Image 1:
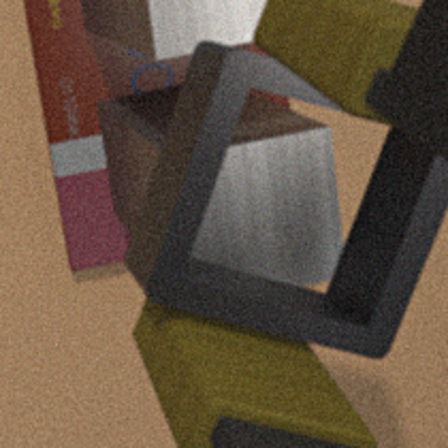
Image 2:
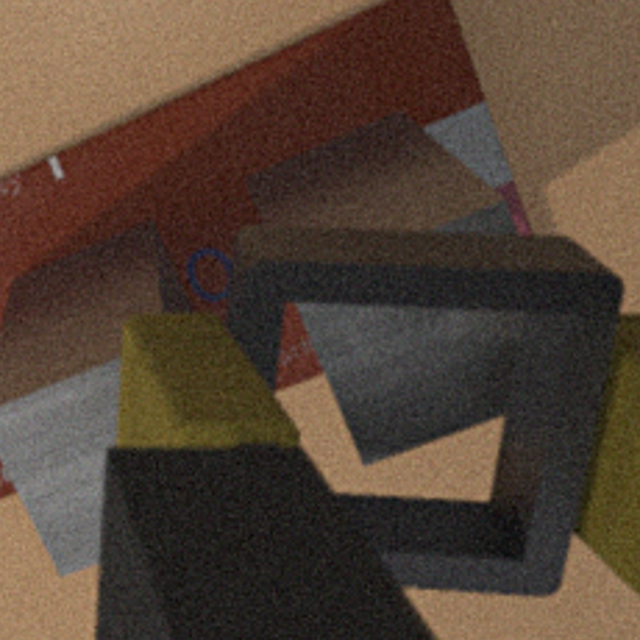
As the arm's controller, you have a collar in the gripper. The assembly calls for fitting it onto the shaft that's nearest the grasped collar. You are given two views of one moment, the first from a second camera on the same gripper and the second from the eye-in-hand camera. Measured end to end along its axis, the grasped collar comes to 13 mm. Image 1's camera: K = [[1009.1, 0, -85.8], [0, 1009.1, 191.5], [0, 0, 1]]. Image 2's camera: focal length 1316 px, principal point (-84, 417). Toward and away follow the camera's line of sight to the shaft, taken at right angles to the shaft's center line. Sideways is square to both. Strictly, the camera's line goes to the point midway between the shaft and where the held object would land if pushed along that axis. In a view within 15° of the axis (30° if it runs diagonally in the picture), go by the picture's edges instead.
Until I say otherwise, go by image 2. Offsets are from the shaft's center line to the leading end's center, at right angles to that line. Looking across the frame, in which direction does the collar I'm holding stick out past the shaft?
To the left.

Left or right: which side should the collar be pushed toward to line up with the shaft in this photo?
right

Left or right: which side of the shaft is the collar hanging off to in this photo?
left

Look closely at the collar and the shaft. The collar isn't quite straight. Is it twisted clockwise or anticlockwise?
clockwise

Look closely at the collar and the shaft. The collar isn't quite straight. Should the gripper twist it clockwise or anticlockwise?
anticlockwise
